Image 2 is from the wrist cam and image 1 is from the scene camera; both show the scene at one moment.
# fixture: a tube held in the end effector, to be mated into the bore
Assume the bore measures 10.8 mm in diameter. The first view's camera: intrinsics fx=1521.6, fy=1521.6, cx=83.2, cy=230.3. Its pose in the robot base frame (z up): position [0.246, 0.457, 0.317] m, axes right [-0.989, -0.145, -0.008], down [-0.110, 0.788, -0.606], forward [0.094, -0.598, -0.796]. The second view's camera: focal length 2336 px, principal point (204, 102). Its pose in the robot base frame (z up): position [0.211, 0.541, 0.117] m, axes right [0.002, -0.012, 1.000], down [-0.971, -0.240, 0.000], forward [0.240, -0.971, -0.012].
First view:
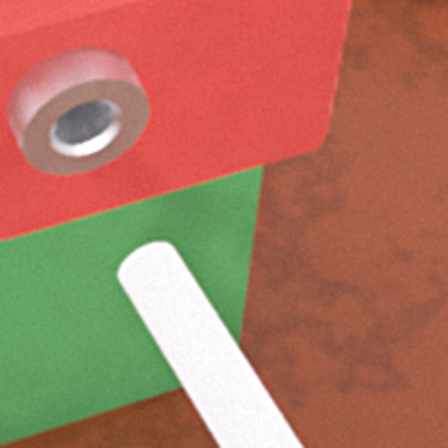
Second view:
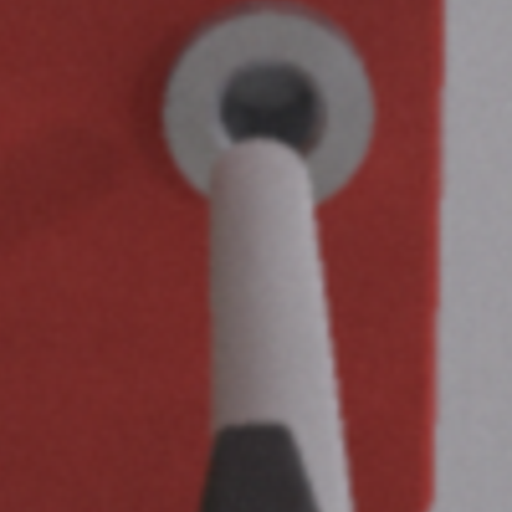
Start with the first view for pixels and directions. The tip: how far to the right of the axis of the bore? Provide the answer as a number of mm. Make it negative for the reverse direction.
-0.8
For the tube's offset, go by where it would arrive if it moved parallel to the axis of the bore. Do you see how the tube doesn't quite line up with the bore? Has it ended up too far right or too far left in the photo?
It's ended up too far left.
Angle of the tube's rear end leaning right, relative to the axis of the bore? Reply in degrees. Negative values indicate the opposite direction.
5.4
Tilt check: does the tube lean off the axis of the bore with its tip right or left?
left
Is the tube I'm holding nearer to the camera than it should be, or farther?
It's farther than it should be.
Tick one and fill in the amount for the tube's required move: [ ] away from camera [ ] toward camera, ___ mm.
Toward camera, 1.3 mm
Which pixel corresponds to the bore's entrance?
(86, 128)
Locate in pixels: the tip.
(146, 264)
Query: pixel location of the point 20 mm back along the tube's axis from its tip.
(205, 358)
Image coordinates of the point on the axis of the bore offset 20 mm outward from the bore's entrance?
(128, 215)
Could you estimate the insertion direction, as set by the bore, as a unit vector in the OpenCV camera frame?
[-0.34, -0.75, 0.57]
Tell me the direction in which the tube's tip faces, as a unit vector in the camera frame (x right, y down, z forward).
[-0.43, -0.71, 0.56]
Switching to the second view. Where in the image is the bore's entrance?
(268, 115)
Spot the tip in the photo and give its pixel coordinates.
(258, 186)
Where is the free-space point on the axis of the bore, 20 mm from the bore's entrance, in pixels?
(271, 164)
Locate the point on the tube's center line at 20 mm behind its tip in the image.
(264, 267)
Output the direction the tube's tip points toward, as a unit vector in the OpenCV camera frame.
[-0.01, -0.34, 0.94]
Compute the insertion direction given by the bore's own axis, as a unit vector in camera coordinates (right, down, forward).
[0.01, -0.25, 0.97]
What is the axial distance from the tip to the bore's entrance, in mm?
29.3
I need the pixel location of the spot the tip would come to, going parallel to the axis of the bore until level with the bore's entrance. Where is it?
(255, 111)
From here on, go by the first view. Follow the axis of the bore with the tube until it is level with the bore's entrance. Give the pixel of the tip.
(84, 134)
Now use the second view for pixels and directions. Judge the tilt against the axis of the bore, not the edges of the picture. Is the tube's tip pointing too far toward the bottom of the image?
No
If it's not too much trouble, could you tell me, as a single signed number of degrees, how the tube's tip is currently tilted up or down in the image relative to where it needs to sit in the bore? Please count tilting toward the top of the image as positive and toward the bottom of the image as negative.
+5.3°
